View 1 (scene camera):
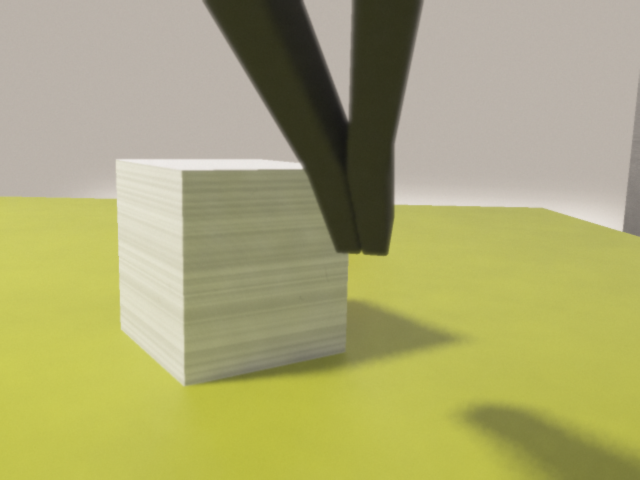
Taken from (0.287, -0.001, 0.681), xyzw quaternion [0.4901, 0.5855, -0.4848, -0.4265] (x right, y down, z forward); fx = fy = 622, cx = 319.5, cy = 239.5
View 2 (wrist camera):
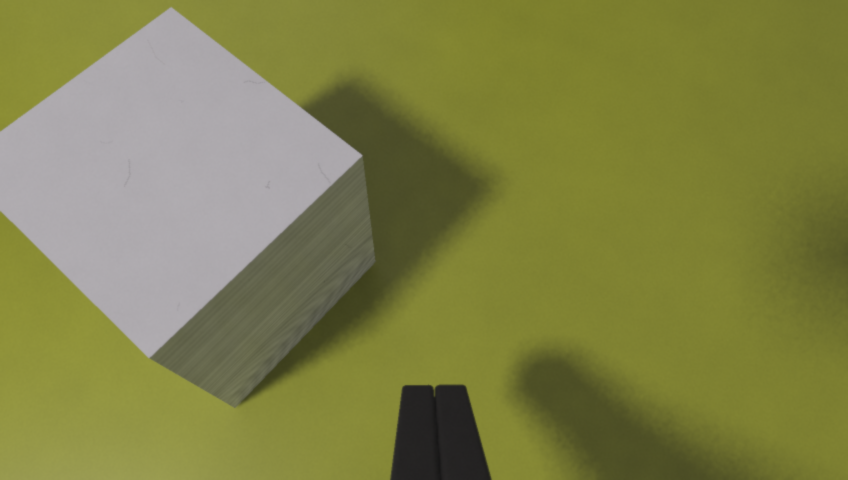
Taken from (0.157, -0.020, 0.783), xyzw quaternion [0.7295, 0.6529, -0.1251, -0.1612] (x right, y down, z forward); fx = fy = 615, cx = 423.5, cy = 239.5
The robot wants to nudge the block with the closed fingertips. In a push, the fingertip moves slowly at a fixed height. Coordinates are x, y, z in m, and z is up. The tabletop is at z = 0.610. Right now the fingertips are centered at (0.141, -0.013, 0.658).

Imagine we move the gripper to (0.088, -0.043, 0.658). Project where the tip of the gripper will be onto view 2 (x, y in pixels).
(272, 187)

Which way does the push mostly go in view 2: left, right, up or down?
up

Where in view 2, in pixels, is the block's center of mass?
(205, 222)

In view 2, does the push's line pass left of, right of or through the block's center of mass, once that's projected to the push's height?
Right of it

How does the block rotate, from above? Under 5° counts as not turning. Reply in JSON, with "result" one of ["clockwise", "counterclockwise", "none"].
{"result": "counterclockwise"}
